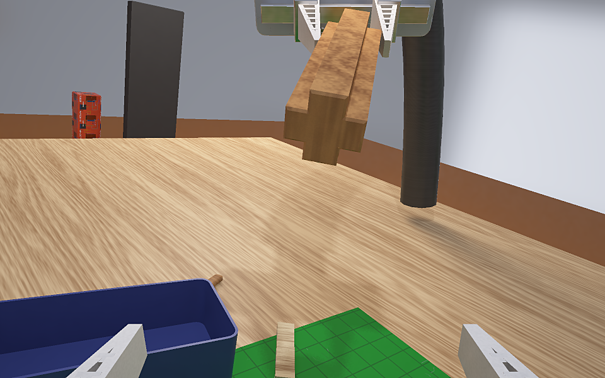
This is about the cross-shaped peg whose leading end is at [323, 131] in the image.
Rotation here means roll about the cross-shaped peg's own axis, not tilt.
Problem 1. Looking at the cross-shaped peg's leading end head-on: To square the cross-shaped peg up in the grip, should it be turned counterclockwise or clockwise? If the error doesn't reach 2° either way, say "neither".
Counterclockwise
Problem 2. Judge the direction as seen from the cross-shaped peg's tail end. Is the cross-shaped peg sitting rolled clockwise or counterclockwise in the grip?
Counterclockwise
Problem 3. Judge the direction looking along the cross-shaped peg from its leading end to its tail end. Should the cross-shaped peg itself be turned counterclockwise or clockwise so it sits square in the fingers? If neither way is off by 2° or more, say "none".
Counterclockwise
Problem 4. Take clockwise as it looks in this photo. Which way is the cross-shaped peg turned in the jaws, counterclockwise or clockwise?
Clockwise
